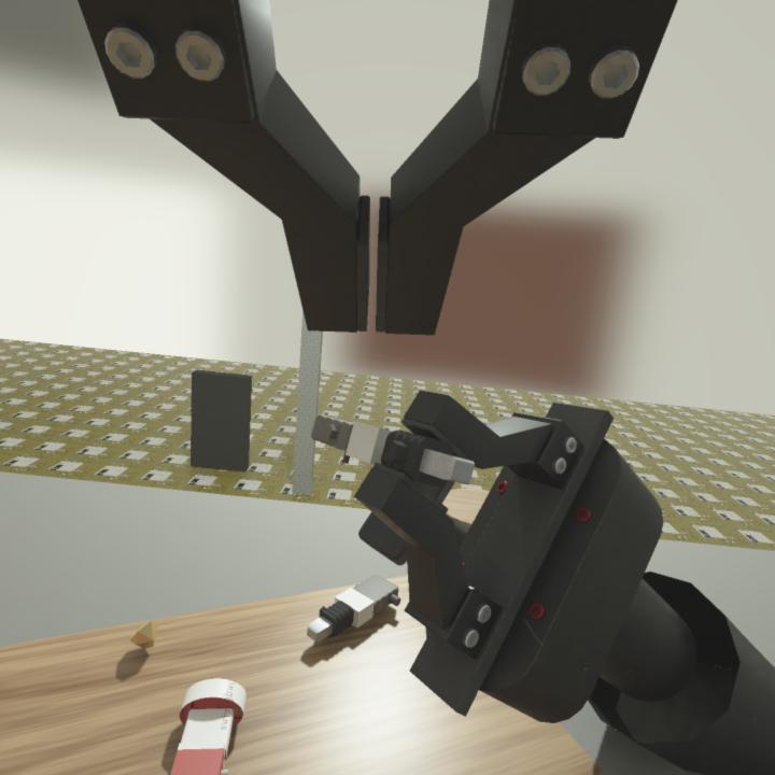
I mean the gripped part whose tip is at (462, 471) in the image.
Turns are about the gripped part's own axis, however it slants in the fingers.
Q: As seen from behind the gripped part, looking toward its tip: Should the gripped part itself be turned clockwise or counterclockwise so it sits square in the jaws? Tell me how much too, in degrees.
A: Counterclockwise, 20 degrees

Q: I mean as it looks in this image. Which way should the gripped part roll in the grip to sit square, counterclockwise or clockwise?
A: Clockwise
